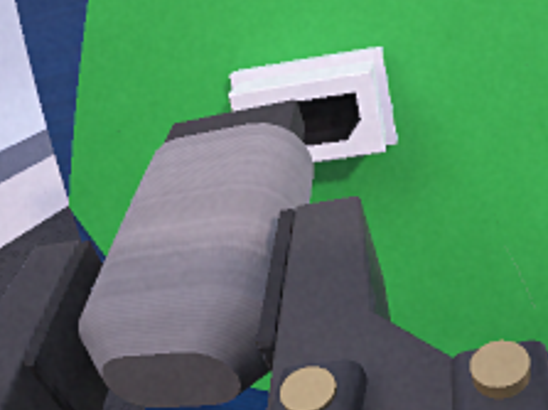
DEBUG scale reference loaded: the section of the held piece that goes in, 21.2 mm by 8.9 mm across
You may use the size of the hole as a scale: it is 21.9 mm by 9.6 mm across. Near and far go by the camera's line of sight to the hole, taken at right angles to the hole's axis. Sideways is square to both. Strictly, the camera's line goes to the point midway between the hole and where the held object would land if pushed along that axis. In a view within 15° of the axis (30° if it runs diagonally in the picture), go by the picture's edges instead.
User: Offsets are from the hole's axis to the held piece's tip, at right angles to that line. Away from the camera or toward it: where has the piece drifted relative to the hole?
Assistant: Toward it
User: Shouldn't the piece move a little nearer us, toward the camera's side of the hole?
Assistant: No
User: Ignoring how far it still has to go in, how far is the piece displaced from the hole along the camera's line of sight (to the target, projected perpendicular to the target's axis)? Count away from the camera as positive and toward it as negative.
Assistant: -1 mm
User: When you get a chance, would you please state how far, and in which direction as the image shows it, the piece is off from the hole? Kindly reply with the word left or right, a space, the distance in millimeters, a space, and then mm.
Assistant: left 9 mm
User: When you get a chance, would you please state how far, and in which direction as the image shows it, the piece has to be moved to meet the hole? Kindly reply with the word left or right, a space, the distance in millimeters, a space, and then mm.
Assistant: right 9 mm
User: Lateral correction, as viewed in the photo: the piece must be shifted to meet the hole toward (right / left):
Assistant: Right
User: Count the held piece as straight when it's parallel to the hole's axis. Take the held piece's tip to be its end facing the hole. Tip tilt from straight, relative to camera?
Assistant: 12° toward the camera.
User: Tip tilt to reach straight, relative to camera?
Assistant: 12° away from the camera.
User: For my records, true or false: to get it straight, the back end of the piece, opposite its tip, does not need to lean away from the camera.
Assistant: True
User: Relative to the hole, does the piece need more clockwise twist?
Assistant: Yes.
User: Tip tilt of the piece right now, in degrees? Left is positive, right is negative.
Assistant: +9°
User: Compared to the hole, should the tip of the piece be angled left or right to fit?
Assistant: Right.
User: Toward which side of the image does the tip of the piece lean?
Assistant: Left
